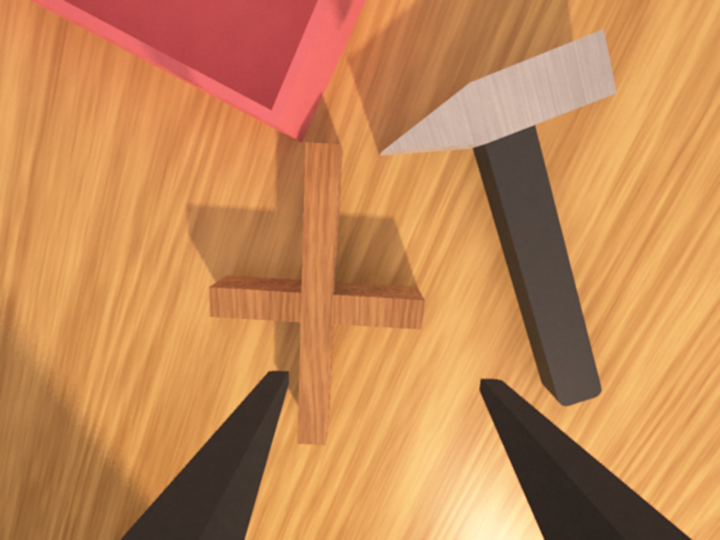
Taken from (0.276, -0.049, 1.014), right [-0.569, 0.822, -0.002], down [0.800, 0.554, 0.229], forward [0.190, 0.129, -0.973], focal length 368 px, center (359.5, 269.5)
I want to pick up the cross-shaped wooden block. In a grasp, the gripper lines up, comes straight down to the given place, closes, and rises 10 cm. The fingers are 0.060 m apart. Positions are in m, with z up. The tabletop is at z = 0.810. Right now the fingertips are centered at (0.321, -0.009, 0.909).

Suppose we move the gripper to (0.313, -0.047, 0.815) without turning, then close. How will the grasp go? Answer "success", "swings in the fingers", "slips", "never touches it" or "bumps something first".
success

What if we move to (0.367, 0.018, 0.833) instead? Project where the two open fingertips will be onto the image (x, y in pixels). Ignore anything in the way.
(312, 393) and (421, 397)

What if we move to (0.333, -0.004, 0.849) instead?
(308, 335) and (433, 340)

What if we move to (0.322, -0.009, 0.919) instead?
(280, 394) and (488, 402)

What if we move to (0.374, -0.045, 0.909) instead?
(110, 439) and (293, 446)

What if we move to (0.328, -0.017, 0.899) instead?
(264, 365) and (440, 371)

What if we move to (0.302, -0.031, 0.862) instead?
(291, 258) and (433, 263)

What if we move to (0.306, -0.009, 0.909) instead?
(315, 341) and (511, 348)

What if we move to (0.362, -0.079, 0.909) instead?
(26, 356) and (220, 363)
